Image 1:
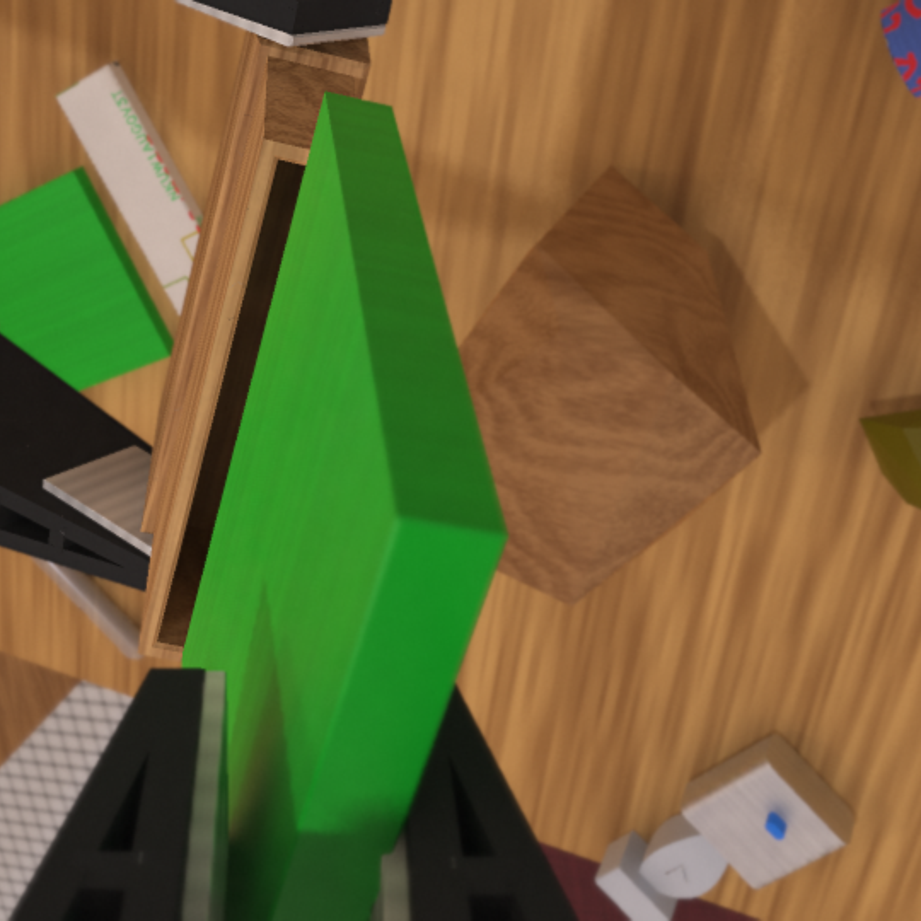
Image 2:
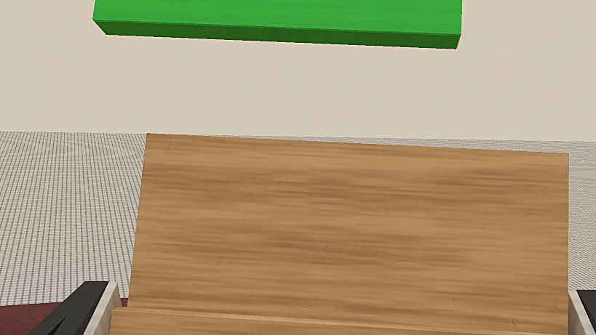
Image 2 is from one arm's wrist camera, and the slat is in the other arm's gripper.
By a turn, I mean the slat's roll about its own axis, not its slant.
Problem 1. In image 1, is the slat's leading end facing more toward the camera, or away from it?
Away
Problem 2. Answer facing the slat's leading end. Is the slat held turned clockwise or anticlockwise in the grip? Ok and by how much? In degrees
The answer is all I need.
13° anticlockwise
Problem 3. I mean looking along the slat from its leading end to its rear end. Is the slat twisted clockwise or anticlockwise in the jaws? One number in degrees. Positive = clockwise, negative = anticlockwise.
-13
